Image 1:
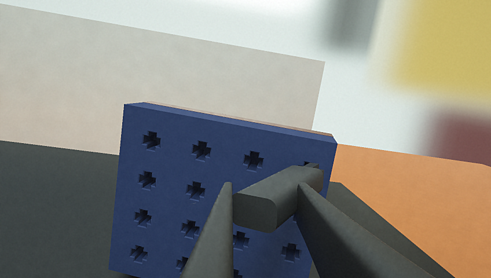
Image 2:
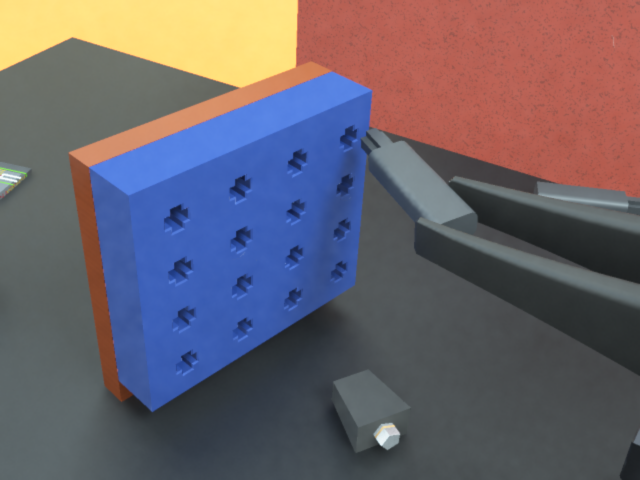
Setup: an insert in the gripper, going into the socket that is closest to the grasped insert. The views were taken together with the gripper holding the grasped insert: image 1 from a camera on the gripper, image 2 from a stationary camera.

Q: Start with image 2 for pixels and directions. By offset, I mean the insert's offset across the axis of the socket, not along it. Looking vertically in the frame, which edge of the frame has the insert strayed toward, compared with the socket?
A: The top edge

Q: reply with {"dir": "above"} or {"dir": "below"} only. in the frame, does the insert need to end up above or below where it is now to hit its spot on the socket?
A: {"dir": "below"}

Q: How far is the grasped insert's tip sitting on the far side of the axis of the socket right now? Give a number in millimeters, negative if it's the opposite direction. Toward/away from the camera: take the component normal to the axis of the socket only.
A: 0.4
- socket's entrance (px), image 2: x=349, y=138
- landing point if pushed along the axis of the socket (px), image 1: x=313, y=168
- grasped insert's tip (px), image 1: x=314, y=172

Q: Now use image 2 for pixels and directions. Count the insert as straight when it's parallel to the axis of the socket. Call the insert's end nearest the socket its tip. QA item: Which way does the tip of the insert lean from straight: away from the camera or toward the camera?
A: The tip leans 15° away from the camera.
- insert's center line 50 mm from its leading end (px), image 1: x=266, y=203
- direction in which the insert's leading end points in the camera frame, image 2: [-0.42, -0.58, 0.69]

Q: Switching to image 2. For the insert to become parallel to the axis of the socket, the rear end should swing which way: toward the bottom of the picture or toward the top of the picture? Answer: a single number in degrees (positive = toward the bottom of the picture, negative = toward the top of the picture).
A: -13

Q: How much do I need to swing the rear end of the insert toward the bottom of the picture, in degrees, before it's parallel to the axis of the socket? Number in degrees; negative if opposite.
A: -13
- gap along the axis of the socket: 8.7 mm

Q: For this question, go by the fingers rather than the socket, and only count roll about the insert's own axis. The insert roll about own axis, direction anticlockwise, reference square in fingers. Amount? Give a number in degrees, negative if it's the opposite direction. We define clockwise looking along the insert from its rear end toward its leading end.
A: 0
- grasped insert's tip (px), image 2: x=371, y=138
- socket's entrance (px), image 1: x=307, y=172

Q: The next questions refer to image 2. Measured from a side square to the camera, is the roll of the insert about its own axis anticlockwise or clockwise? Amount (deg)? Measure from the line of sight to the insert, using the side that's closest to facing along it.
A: clockwise, 33°

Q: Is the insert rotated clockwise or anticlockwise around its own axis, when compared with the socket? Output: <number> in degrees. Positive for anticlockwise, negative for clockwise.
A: 8
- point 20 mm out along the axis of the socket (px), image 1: x=308, y=184
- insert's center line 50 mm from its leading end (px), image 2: x=440, y=213
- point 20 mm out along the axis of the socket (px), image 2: x=388, y=159
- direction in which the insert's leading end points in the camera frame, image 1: [0.49, -0.11, 0.86]
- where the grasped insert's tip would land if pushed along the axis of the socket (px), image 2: x=354, y=130

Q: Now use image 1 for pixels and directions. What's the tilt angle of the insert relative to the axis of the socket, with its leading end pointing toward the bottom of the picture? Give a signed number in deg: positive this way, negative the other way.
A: 1

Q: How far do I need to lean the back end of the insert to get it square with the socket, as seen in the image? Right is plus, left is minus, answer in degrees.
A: 20°
